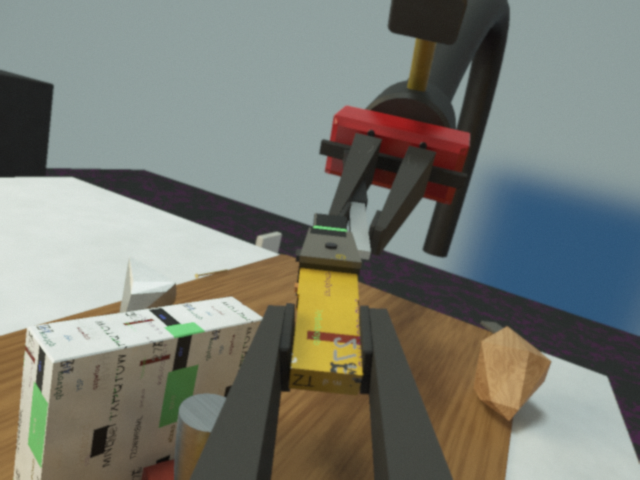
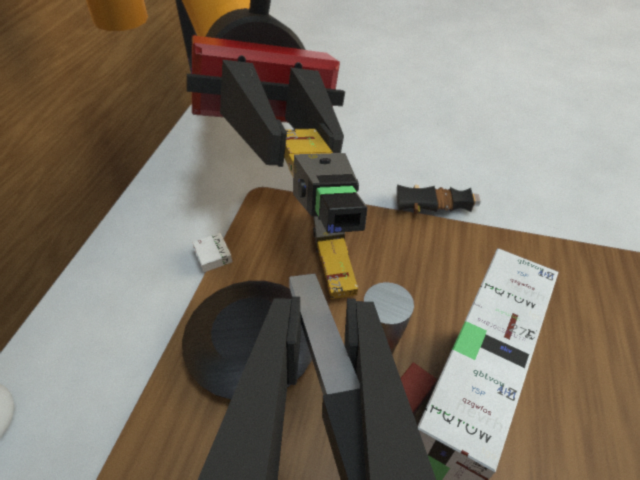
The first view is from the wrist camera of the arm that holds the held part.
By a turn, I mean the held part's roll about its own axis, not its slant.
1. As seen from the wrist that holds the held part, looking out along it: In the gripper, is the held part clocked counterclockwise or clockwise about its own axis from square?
Clockwise

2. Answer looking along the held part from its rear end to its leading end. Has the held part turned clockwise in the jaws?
Yes

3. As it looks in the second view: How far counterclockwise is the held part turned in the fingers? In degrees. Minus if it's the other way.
6
